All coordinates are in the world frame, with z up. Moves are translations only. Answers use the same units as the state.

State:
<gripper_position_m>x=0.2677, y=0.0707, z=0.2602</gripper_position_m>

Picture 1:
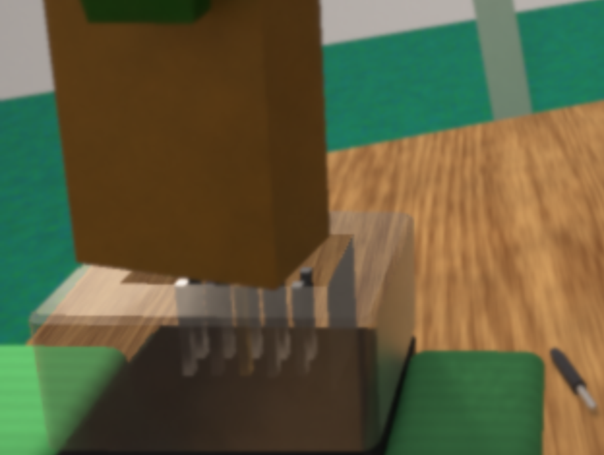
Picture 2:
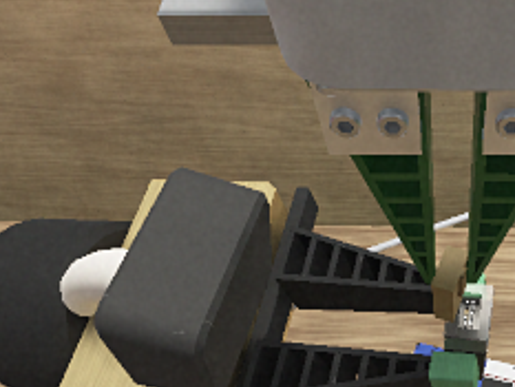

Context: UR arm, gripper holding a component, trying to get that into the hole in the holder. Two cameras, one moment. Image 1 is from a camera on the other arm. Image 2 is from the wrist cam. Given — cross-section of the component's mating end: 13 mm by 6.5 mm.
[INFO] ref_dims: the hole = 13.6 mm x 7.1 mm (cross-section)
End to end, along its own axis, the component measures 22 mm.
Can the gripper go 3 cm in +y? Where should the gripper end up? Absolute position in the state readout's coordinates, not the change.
x=0.2677, y=0.1007, z=0.2602
